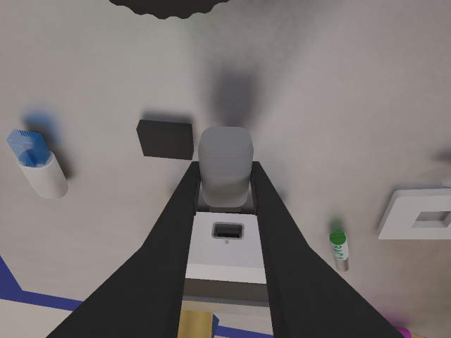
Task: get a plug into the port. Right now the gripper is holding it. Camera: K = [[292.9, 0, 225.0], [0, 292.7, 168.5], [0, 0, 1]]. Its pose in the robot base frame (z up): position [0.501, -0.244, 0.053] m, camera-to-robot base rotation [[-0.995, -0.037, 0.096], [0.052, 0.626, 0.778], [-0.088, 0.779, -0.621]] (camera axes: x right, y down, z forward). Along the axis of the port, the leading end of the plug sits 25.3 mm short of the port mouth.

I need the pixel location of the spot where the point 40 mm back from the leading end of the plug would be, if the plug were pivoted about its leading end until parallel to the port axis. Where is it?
(219, 145)
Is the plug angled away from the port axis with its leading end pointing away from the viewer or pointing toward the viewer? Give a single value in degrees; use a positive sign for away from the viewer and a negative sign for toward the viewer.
4.8
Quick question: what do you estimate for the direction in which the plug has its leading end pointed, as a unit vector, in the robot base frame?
[0.06, 1.00, -0.07]
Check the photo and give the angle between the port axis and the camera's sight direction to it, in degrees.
27.0°
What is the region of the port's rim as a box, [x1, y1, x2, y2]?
[213, 223, 242, 238]
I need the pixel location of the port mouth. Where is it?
(228, 230)
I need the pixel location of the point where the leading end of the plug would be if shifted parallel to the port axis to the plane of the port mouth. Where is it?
(227, 230)
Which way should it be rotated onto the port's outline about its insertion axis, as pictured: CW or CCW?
CW
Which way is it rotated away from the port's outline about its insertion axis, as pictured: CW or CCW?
CCW
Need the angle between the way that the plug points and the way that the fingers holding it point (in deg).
62.2°
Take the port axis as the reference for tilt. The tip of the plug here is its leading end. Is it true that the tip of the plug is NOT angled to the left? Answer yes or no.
no
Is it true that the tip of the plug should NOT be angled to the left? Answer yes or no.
yes
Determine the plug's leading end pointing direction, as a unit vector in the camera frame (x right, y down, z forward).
[-0.01, 0.56, 0.83]
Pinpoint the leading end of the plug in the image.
(225, 205)
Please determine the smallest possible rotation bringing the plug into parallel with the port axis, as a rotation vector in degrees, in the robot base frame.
[4, 0, 4]
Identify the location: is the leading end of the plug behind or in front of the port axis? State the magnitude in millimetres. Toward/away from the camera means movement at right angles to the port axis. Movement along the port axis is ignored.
0 mm
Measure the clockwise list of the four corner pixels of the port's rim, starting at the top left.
(214, 223), (242, 224), (241, 238), (213, 236)
